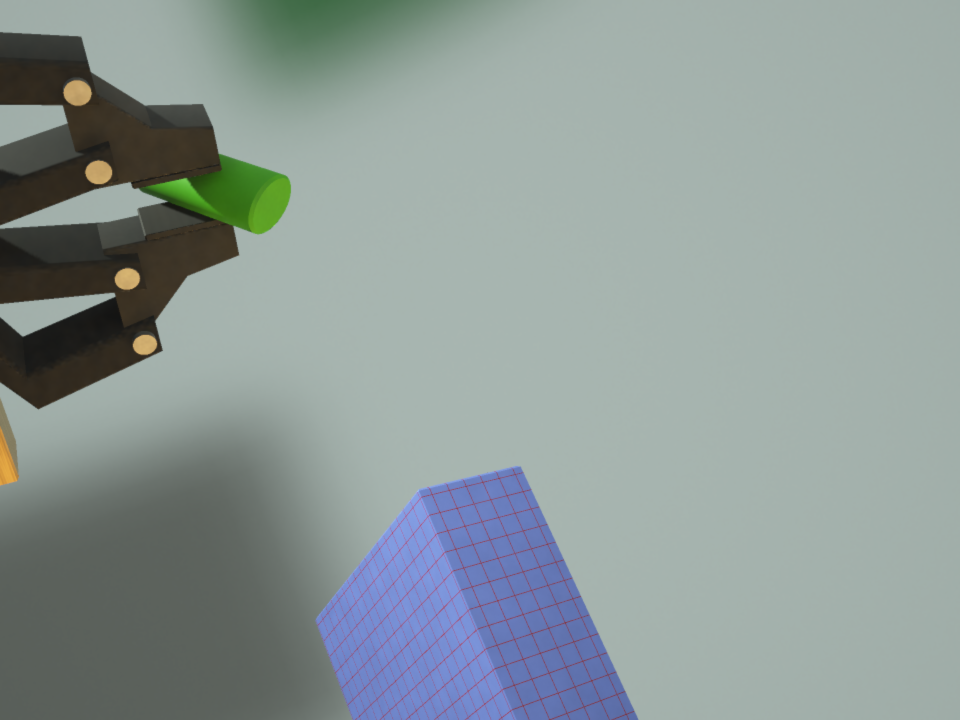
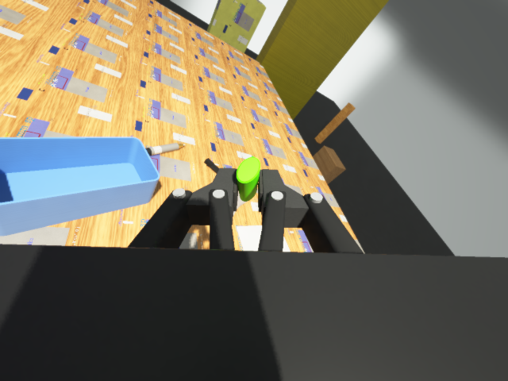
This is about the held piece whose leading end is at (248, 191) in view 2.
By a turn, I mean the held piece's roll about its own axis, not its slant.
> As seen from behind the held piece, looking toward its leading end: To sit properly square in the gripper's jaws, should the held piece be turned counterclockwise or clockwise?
Counterclockwise
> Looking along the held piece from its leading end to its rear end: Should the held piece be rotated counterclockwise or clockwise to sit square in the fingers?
Clockwise
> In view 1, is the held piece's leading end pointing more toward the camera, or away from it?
Toward
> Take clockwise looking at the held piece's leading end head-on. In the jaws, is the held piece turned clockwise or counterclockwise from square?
Counterclockwise
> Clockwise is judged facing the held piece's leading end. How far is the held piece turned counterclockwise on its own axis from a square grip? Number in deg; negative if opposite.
31
